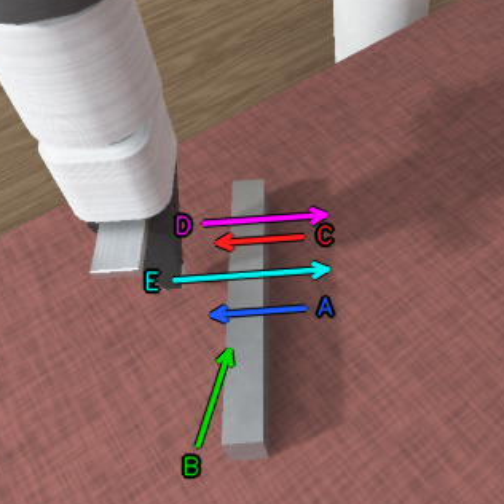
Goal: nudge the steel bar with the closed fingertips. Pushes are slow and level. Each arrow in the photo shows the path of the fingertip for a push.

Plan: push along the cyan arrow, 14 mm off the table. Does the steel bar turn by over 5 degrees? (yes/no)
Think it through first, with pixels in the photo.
The push goes from (174, 280) to (326, 269).
In the photo, it goes mostly right.
The center of mass is at (248, 304).
The push's line passes above the center of mass.
Pushing right, above the center of mass, turns it clockwise.
Answer: yes
